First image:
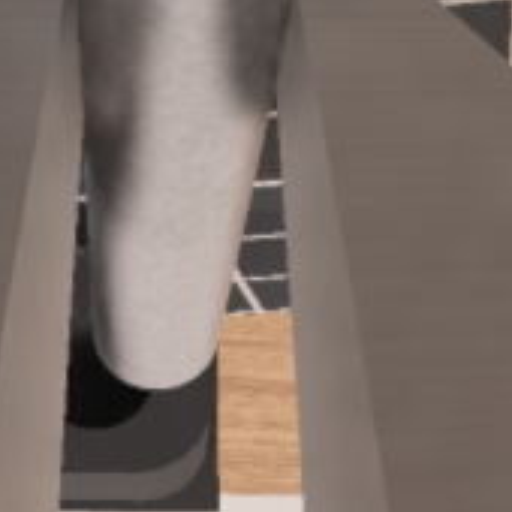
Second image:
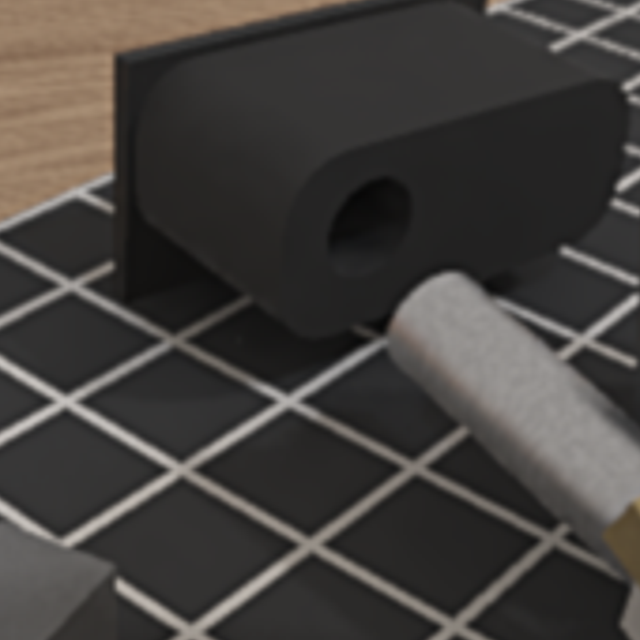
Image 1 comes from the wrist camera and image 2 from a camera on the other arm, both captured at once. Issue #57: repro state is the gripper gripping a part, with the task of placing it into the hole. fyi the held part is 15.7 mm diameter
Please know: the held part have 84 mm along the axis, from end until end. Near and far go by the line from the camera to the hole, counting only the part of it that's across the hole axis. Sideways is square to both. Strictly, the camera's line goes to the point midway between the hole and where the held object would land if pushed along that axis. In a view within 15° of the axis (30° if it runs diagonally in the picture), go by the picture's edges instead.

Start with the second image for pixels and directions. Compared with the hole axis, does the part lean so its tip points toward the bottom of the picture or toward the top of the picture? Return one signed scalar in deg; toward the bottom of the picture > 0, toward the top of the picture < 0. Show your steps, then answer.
Tip at [432, 319]
30 mm back along its center line: [571, 447]
If it were straight, that would be at [584, 424]
The difference has a component of 26.4 px toward the bottom of the picture
At about 7.68 px/mm, that's 26.4 / 7.68 = 3.4 mm
Its tail end leans asin(3.4 / 30) = 7° that way, so its tip points toward the top of the picture
Answer: -7

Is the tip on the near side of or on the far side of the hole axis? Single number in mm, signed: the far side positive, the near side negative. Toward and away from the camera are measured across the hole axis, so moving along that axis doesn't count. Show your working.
The second image: tip at [432, 319], hole at [370, 227]
The first image: tip at [156, 329], hole at [95, 372]
Let g be the gap along the axis, d the offset away from the second image's camera, and s the offset downward in the second image
s ≈ 6.2 mm
In the second image it looks 14.4 mm out along the axis: 0.76 g + 0.65 d - 0.01 s = 14.4
In the first image it looks 2.7 mm out along the axis: 0.22 g + 0.84 d + 0.5 s = 2.7
Solving: g = 25.0 mm, d = -7.0 mm
Answer: -7.0
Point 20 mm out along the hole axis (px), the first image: [84, 340]
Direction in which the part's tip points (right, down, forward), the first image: [-0.05, 0.57, 0.82]
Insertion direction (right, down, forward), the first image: [0.00, 0.48, 0.88]
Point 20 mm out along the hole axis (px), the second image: [458, 284]
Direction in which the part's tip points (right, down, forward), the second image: [-0.57, -0.54, 0.62]
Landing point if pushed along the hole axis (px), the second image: [323, 244]
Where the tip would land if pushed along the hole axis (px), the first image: [159, 370]
